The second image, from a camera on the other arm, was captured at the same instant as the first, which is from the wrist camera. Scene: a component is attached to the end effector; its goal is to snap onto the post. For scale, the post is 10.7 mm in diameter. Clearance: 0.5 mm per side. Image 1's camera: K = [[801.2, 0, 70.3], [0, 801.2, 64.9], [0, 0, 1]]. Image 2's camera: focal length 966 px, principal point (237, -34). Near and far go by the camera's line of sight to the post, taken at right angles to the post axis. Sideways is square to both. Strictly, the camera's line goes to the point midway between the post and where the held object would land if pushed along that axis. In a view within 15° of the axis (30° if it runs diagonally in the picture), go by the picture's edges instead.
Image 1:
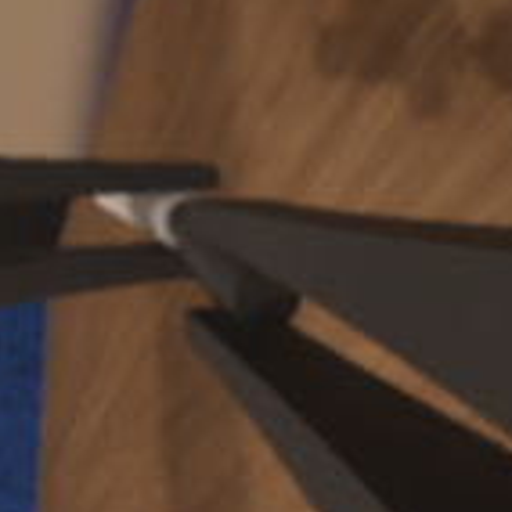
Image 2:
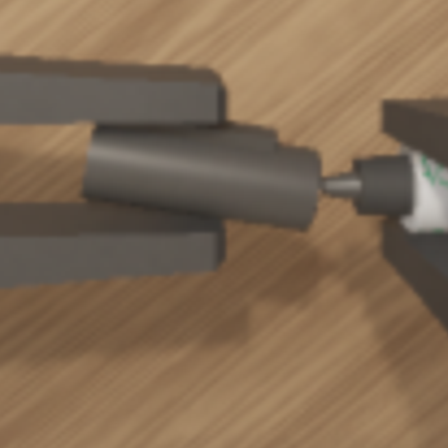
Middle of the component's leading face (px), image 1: (202, 231)
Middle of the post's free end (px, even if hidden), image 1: (206, 230)
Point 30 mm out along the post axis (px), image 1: (257, 255)
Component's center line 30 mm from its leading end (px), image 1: (253, 281)
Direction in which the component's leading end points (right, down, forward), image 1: [-0.17, -0.13, 0.98]
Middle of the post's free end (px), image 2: (322, 186)
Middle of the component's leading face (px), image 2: (311, 190)
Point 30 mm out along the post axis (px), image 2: (143, 188)
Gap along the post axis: 2.2 mm
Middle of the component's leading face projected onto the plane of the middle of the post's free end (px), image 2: (324, 190)
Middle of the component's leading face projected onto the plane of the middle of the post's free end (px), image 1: (199, 229)
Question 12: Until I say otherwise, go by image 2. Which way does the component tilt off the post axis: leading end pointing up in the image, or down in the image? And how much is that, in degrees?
Down, 9 degrees
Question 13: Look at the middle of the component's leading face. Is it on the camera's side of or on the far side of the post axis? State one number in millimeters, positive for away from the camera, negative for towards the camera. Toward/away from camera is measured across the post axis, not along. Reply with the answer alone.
-1.5
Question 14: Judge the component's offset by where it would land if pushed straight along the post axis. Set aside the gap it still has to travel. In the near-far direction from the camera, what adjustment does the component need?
Move it farther from the camera.
